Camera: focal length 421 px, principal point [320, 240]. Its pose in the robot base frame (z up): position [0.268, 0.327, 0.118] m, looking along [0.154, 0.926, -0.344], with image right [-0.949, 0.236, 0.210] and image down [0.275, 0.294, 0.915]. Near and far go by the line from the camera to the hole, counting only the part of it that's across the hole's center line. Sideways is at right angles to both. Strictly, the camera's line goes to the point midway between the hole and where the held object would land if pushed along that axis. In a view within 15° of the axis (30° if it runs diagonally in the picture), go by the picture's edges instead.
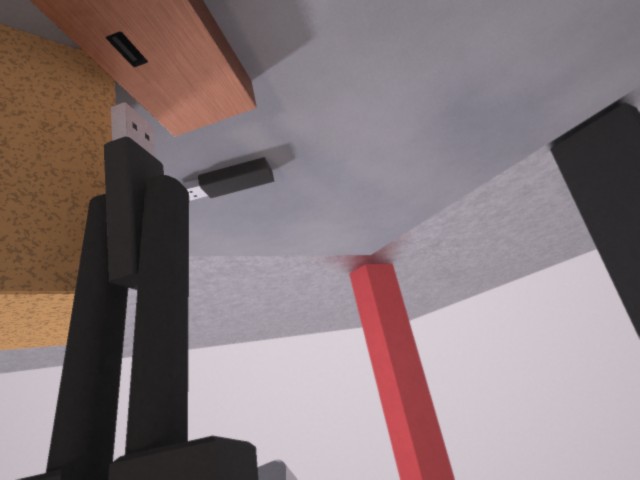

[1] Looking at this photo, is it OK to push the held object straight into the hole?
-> Yes. It's lined up and straight, so guide it straight in.
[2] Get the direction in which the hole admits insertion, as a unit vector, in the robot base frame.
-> [0.00, 0.00, -1.00]
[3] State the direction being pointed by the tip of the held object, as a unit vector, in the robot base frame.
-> [0.00, 0.00, -1.00]
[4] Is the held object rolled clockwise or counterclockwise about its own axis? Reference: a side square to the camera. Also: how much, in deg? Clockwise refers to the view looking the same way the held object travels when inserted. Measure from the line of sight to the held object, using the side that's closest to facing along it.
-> Counterclockwise, 34°
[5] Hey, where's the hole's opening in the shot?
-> [127, 50]
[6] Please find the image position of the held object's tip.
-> [132, 117]
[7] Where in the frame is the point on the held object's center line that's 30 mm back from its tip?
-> [139, 215]
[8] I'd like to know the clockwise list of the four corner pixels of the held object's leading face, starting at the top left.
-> [109, 106], [125, 101], [153, 126], [139, 131]
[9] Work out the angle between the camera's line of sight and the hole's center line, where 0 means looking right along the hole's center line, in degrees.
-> 44°
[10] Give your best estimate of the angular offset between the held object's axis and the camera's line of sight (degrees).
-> 52°
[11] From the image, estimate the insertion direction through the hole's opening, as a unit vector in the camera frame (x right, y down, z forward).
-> [-0.21, -0.92, 0.34]
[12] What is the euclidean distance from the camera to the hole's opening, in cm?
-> 14.6 cm
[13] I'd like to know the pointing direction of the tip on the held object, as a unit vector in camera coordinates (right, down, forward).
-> [-0.21, -0.92, 0.34]
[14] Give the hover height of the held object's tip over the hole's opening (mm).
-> 23.9 mm
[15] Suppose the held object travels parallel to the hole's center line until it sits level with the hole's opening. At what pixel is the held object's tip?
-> [127, 50]
